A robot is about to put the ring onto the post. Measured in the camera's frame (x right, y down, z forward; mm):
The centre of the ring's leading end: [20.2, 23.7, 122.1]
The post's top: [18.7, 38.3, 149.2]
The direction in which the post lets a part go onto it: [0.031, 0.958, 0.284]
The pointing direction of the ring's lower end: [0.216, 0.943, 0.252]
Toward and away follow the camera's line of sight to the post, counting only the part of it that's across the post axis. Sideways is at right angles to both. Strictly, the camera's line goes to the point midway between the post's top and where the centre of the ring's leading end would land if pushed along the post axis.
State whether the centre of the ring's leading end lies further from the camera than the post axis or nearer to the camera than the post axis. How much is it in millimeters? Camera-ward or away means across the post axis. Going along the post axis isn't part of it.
Nearer, 21 mm

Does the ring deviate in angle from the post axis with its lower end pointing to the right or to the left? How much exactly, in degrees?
Right, 10.8°

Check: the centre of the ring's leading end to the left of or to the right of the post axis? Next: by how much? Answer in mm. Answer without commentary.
Right, 5 mm
